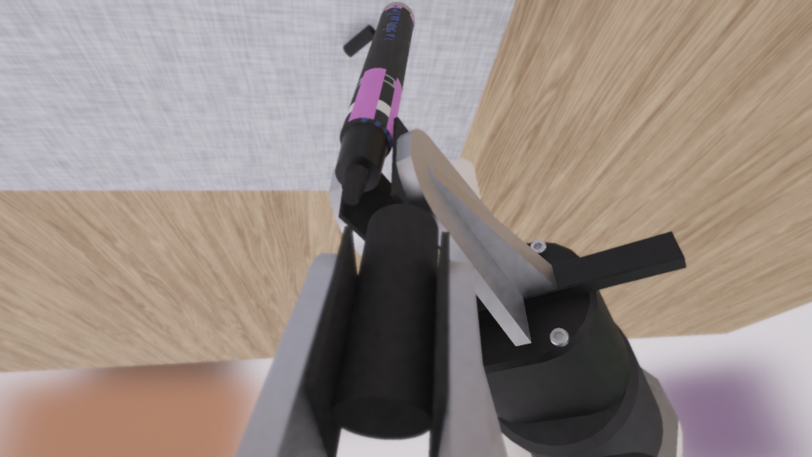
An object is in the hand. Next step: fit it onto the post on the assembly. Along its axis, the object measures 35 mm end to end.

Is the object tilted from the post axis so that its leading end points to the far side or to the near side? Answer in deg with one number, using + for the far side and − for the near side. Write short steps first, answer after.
If it were straight, the object would be seen about 45° from end-on
It's seen about 45° from end-on
Its back end leans 45 - 45 = 0°
Answer: 0
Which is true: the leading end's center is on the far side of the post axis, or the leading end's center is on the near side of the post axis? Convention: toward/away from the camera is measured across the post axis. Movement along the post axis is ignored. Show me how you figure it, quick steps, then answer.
Leading end at [403, 229], post at [351, 199]
Gap along the axis ≈ 0.1 mm
Pushed straight on, it lands at [403, 229]
Its miss has a component of 19.7 px to the far side
Scale that way ≈ 4.04 px/mm
Offset = 19.7 / 4.04 = 4.9 mm
Answer: Far side
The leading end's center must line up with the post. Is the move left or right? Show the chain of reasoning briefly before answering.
Leading end at [403, 229], post at [351, 199]
Gap along the axis ≈ 0.1 mm
Pushed straight on, it lands at [403, 229]
Its miss has a component of 56.8 px right
Scale that way ≈ 5.54 px/mm
Offset = 56.8 / 5.54 = 10.3 mm
Answer: Left
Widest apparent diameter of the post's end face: 16 px
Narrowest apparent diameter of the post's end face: 12 px
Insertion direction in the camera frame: [0.08, -0.69, 0.72]
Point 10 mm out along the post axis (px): [340, 239]
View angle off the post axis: 42 degrees
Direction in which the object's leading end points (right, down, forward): [0.08, -0.69, 0.72]
